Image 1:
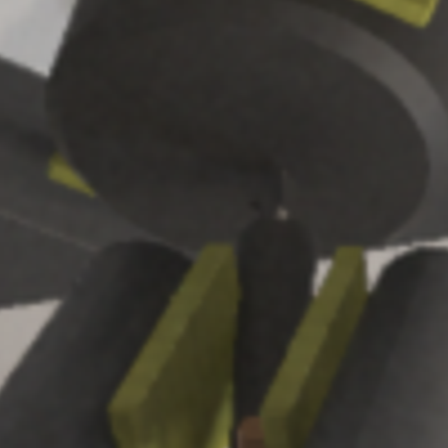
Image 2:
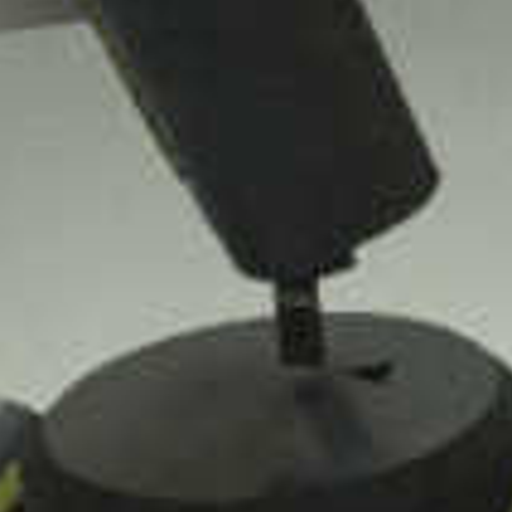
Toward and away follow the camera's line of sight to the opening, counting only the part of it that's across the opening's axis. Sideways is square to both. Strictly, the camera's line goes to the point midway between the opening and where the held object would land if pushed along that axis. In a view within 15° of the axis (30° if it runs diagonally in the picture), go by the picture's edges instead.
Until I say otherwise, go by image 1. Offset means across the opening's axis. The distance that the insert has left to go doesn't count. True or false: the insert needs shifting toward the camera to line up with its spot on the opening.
False

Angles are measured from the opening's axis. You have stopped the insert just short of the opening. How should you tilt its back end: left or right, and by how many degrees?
Left, 6.4°

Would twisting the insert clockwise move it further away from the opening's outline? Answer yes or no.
No

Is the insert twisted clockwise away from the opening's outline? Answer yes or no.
No
